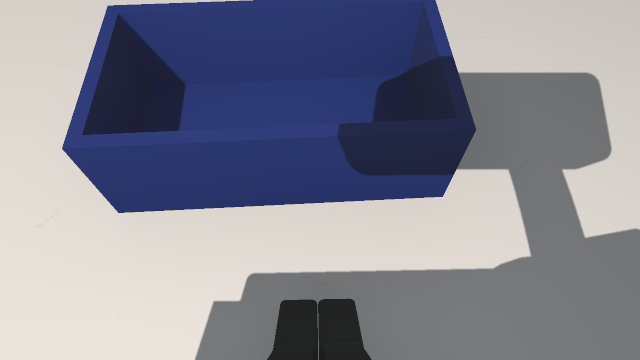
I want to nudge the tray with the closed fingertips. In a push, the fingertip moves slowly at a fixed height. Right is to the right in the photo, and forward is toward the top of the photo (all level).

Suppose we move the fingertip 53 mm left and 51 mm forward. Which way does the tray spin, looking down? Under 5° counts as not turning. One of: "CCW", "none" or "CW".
CW
